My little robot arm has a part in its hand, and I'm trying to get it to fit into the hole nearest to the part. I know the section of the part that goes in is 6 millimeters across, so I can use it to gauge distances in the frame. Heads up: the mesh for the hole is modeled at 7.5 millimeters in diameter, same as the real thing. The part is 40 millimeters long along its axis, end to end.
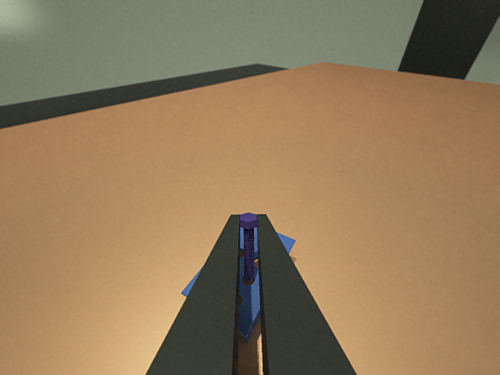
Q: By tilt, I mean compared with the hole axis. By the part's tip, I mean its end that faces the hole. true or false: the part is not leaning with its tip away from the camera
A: true

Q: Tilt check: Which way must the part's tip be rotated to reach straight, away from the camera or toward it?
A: The tip must be rotated 19.6° away from the camera.
